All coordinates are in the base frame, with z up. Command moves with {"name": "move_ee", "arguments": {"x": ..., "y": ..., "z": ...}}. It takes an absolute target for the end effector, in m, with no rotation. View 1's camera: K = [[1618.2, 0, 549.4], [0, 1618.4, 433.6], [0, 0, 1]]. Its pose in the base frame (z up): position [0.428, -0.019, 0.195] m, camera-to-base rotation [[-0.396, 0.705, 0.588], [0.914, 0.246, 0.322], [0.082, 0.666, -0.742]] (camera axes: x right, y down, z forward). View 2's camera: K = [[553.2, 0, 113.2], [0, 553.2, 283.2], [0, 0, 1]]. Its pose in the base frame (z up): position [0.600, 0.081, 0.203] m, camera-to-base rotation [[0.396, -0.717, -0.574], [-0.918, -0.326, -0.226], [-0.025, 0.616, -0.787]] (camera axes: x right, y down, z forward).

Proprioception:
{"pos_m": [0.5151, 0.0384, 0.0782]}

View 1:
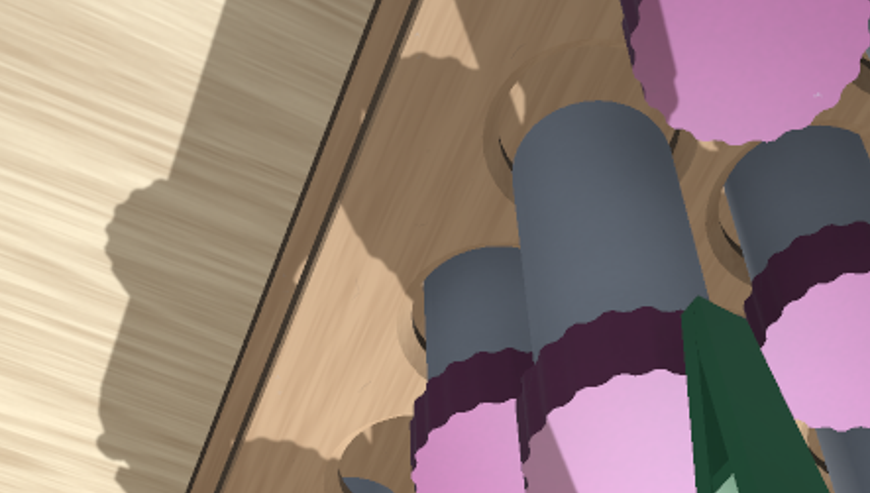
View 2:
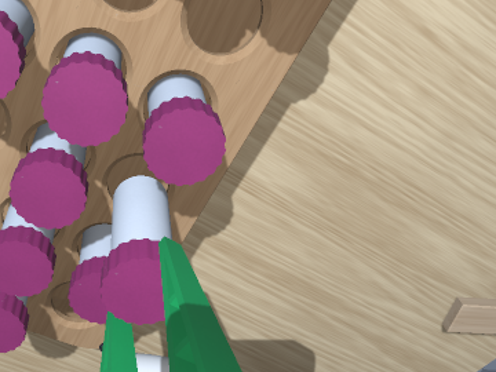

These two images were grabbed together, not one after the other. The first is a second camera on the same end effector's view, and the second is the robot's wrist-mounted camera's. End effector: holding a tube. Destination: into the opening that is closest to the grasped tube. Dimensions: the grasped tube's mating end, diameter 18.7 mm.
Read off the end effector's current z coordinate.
0.0782 m
